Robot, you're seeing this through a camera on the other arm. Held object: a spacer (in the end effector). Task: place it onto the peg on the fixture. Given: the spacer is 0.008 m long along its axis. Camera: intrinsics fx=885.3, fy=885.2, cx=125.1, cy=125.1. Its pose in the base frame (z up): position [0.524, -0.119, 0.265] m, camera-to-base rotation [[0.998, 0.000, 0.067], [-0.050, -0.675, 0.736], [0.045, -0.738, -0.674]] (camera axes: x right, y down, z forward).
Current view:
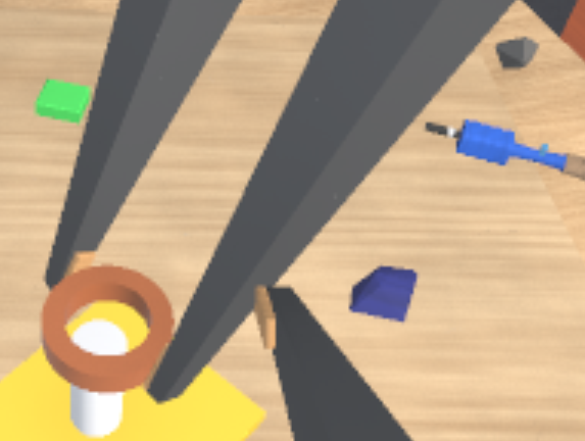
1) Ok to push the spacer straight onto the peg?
Yes. It's lined up and straight, so guide it straight on.

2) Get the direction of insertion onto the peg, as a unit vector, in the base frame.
[0.00, 0.00, -1.00]

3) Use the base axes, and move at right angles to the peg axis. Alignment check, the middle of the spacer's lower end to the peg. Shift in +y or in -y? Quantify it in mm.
1.1 mm +y

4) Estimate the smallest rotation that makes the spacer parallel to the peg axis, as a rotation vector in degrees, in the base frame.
[0, 0, 0]

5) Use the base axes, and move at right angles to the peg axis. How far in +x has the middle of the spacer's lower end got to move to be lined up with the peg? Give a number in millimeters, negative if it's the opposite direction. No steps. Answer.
-1.8

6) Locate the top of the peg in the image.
[99, 343]

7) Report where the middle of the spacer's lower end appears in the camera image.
[106, 335]

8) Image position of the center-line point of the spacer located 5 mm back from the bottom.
[107, 324]

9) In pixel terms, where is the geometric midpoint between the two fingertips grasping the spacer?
[106, 340]

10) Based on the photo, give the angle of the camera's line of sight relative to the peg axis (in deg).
34

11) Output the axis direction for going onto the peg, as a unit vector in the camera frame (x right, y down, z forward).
[-0.04, 0.74, 0.67]

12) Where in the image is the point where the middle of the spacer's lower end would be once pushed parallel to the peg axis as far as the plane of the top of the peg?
[106, 346]
